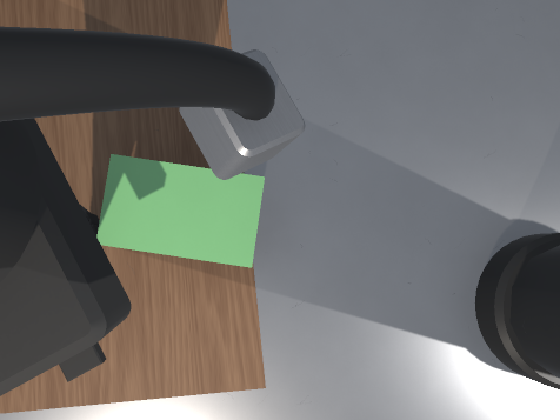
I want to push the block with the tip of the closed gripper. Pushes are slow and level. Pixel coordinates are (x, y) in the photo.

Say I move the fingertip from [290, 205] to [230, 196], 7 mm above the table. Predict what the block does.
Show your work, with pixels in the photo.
In the photo, it goes mostly left.
The center of mass is at [183, 215].
The push's line passes above the center of mass.
Pushing left, above the center of mass, turns it counterclockwise.
Answer: It slides, and turns counterclockwise by about 15° (seen from above).
